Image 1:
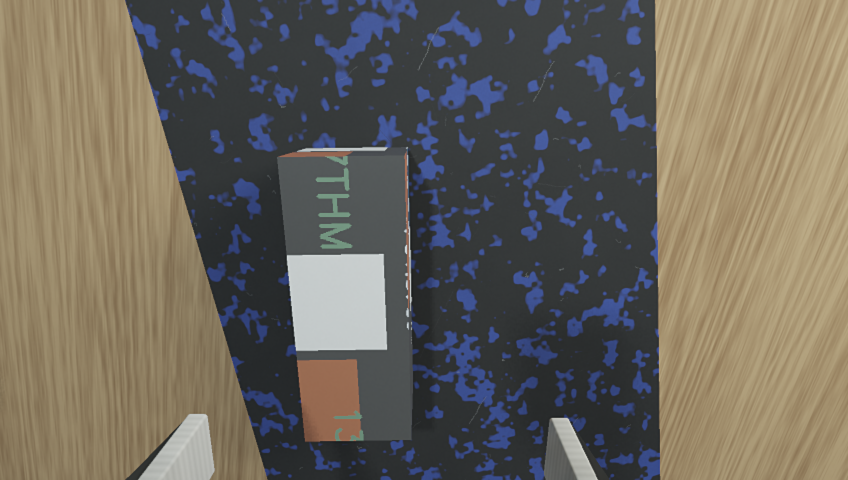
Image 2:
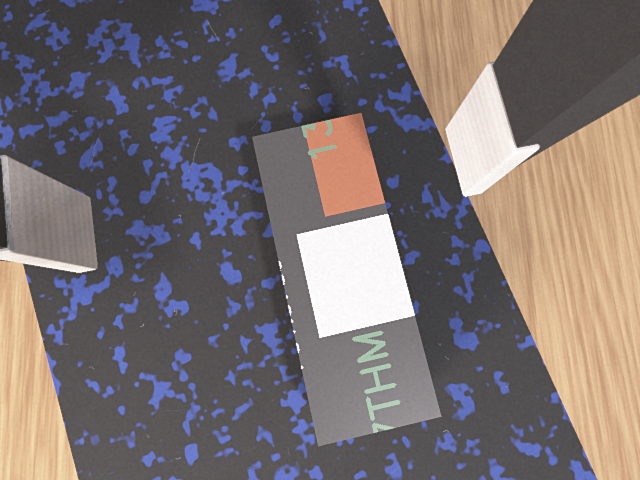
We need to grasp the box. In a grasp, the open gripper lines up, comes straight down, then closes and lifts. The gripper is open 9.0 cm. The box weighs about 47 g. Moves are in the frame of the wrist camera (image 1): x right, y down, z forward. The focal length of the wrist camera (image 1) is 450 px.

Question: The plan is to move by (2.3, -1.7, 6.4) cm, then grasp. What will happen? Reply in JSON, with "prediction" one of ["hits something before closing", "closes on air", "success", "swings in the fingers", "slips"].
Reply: {"prediction": "hits something before closing"}

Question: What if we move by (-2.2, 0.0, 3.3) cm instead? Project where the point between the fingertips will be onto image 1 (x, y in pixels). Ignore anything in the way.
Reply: (325, 401)

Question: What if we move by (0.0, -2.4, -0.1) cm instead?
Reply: (379, 355)
